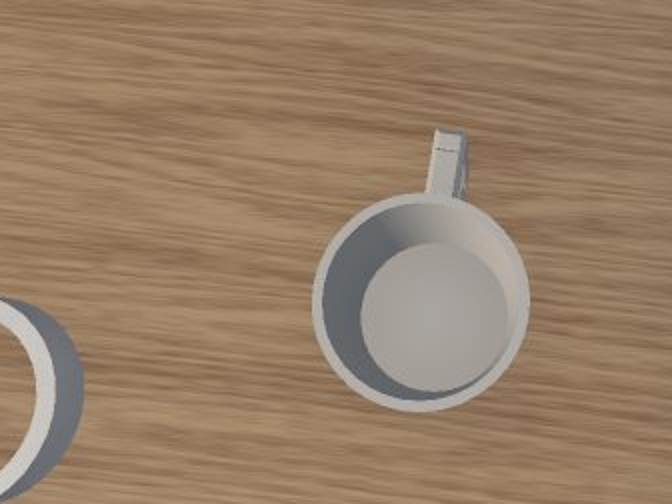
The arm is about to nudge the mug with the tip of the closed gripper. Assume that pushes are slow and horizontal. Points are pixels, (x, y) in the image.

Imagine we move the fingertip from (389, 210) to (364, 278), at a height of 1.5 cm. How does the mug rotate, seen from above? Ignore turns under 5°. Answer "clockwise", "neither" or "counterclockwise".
counterclockwise
